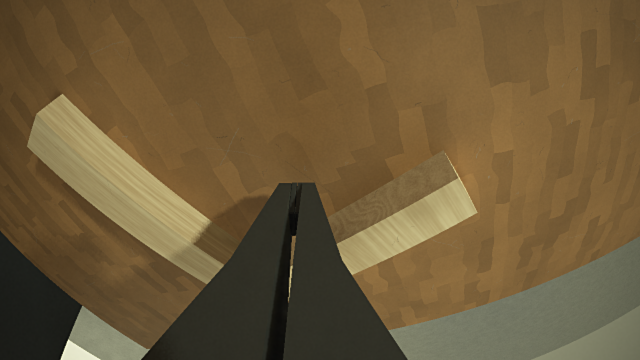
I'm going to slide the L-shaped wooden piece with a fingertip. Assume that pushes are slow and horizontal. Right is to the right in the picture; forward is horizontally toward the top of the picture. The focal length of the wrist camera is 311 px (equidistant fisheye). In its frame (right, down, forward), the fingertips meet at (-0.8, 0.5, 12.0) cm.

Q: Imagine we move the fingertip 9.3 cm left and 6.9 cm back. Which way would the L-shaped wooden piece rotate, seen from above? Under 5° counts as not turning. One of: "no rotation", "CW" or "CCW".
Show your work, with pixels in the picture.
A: The push goes from (298, 193) to (152, 277).
In the picture, it goes mostly left.
The center of mass is at (237, 230).
The push's line passes through the center of mass.
Pushing left, through the center of mass, slides it with almost no turn.
Answer: no rotation
